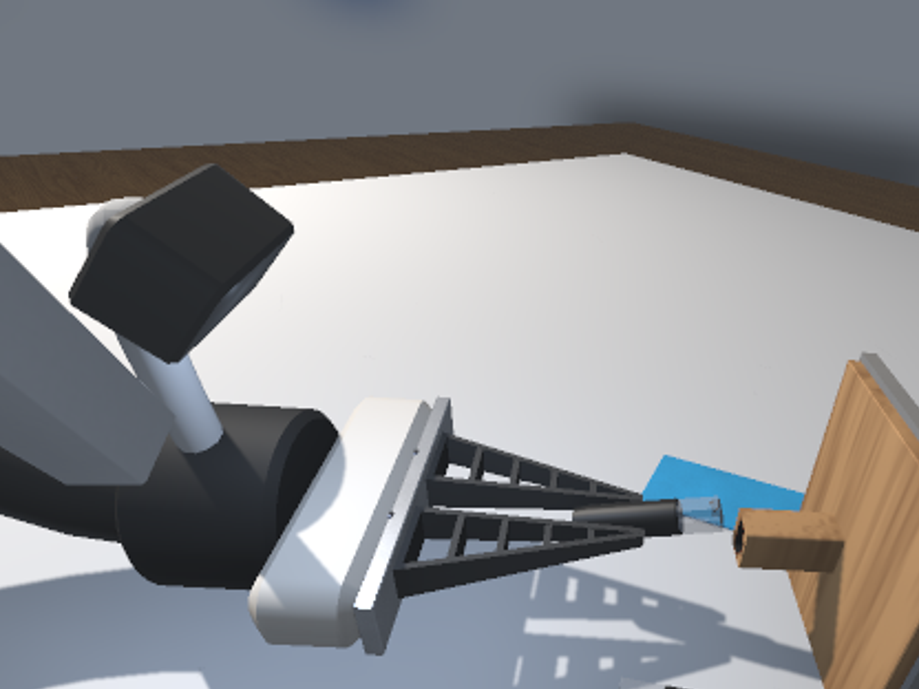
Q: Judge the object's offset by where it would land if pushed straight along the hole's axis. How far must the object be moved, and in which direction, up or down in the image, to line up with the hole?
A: 7.9 mm down
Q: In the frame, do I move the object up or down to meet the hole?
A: down
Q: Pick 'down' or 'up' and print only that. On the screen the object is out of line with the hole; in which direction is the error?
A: up
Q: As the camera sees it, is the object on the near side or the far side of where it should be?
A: the far side
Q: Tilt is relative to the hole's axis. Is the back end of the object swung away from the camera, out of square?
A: Yes
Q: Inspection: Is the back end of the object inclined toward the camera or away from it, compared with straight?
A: The back end is inclined 20.6° away from the camera.
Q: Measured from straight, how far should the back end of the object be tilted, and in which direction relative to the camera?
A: 20.6°, toward the camera
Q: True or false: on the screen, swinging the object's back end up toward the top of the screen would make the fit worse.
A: False
